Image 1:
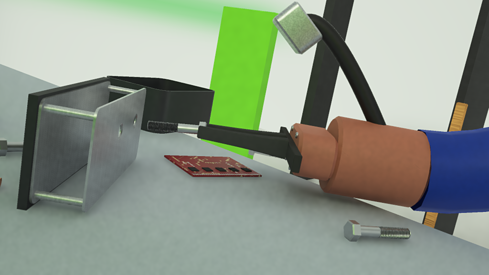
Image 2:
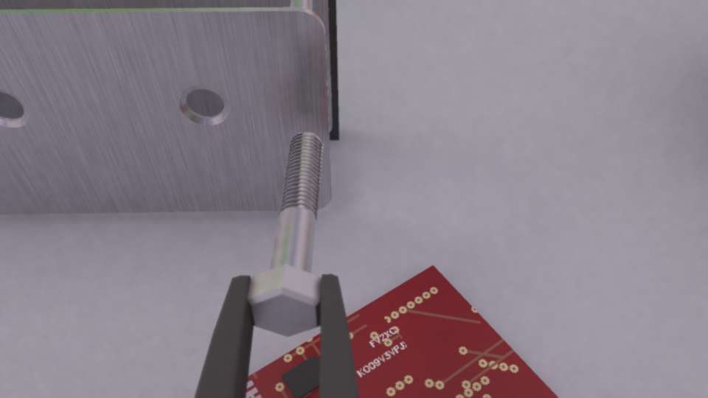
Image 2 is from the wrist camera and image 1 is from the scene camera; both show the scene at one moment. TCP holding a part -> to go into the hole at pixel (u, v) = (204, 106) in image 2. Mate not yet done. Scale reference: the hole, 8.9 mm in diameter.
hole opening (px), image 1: (135, 120)
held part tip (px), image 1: (148, 125)
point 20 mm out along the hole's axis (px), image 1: (160, 125)
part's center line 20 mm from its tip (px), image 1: (171, 127)
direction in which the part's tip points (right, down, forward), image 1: [-1.00, -0.09, 0.01]
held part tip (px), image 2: (307, 144)
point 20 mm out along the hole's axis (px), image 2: (189, 165)
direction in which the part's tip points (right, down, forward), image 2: [0.02, -0.68, 0.73]
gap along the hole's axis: 6.8 mm
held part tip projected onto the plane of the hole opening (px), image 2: (308, 125)
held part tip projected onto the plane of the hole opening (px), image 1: (140, 123)
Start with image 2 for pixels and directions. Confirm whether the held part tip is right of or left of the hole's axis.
right
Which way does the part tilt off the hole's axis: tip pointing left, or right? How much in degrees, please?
3 degrees right
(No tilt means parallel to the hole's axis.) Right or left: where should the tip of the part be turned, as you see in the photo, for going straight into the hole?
left
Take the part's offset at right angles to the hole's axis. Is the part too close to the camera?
No.
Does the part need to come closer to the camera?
Yes.
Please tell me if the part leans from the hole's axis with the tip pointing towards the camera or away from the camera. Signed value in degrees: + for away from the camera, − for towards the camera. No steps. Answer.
5
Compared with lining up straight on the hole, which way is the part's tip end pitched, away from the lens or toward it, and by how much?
Away from the lens, 5°
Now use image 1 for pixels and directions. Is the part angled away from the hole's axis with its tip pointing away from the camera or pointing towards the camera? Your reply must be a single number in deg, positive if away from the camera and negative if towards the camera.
3
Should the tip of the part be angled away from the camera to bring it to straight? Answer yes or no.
no
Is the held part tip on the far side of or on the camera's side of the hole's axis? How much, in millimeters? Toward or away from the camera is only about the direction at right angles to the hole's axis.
24.8 mm to the far side
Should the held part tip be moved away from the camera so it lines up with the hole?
no
